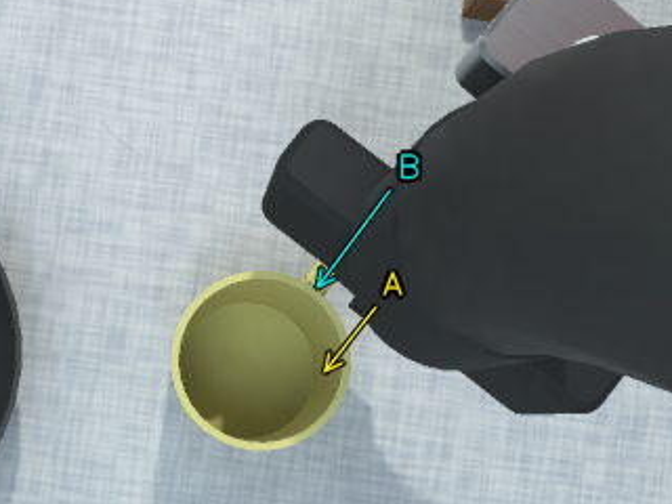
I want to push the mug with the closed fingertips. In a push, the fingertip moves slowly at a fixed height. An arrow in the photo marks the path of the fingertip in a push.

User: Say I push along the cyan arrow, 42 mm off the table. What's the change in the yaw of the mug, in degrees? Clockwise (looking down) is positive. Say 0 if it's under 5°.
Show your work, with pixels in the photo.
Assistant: The push goes from (390, 190) to (317, 286).
In the photo, it goes mostly down.
The center of mass is at (258, 357).
The push's line passes through the center of mass.
Pushing down, through the center of mass, slides it with almost no turn.
Answer: 0
